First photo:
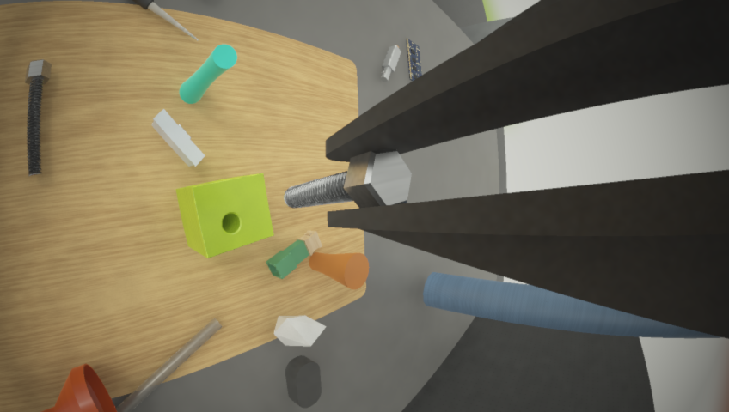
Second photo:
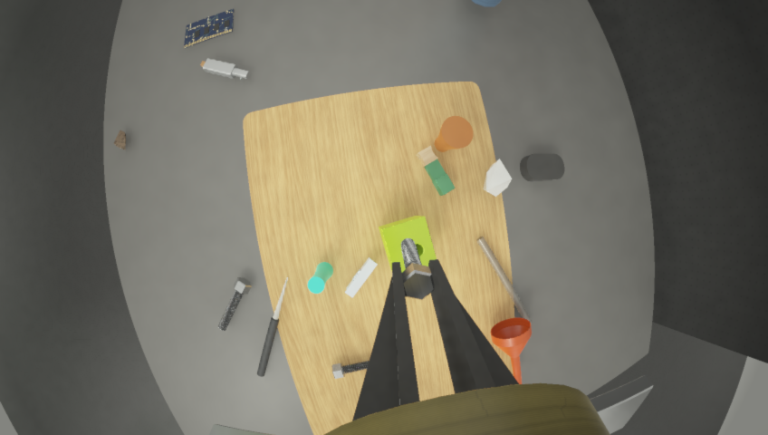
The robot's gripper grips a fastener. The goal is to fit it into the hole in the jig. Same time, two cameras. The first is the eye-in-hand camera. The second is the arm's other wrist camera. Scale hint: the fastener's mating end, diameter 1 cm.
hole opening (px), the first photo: (231, 223)
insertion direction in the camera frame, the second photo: [-0.08, -0.02, 1.00]
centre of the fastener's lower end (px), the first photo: (293, 197)
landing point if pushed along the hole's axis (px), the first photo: (249, 197)

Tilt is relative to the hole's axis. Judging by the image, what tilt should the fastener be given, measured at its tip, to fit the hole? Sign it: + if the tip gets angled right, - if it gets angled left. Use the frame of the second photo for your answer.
-4°

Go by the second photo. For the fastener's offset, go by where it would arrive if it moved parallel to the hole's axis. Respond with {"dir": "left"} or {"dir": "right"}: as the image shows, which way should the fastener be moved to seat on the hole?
{"dir": "right"}

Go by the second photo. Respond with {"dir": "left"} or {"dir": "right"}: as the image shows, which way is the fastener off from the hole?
{"dir": "left"}
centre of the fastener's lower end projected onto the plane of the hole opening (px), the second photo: (399, 238)

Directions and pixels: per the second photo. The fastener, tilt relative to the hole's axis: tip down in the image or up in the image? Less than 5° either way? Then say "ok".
up

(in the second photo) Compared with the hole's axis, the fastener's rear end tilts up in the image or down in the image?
down
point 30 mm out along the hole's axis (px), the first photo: (256, 228)
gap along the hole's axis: 43.9 mm
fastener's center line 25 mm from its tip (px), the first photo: (320, 192)
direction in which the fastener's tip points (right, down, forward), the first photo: [-0.62, 0.06, 0.79]
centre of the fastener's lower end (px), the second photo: (407, 244)
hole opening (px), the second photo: (417, 250)

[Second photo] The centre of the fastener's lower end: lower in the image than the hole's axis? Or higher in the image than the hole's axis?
higher

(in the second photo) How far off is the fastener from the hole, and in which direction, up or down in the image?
10.1 mm up
